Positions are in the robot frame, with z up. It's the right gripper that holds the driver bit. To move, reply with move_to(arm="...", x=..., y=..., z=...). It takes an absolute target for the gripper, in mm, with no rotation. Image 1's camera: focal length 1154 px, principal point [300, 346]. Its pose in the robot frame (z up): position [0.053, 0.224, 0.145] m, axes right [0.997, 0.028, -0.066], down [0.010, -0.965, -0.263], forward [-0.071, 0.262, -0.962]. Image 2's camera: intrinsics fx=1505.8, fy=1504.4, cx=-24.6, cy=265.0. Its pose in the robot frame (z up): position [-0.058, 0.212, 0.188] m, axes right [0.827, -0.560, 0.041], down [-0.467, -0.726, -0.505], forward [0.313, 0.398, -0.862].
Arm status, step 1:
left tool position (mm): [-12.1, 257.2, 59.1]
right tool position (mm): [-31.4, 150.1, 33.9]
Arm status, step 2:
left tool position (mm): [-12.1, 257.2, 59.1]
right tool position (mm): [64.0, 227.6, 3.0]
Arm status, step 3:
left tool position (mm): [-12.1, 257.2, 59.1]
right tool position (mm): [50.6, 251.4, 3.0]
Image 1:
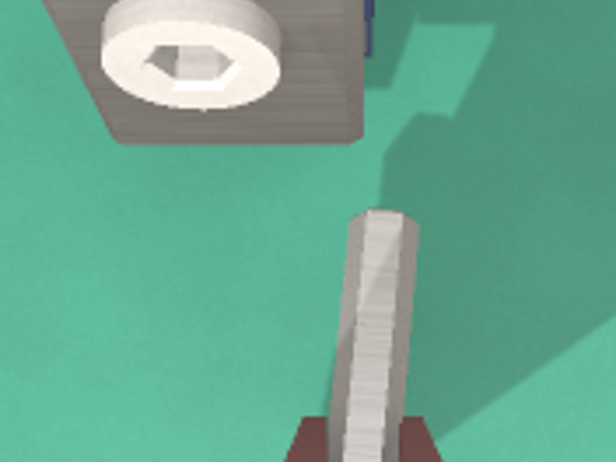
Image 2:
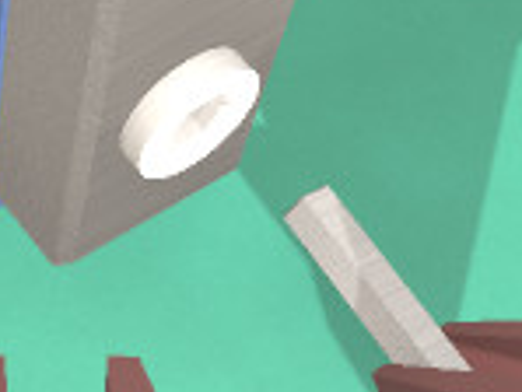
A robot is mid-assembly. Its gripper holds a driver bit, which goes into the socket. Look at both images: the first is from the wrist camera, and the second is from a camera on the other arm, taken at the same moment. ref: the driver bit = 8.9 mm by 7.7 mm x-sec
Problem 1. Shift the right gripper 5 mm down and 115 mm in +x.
move_to(arm="right", x=165.6, y=251.4, z=-2.0)

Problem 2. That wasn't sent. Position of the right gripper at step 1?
[-31.4, 150.1, 33.9]

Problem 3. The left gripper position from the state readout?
[-12.1, 257.2, 59.1]
